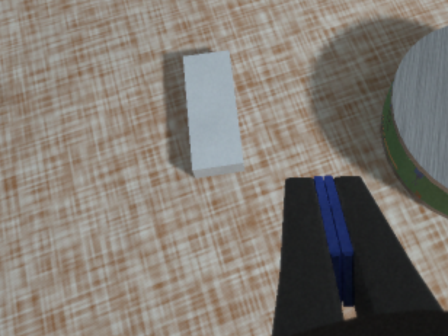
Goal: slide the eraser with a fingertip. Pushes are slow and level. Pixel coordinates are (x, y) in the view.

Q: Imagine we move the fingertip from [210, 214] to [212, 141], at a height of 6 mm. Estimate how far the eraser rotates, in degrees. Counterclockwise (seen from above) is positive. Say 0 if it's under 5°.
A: 0
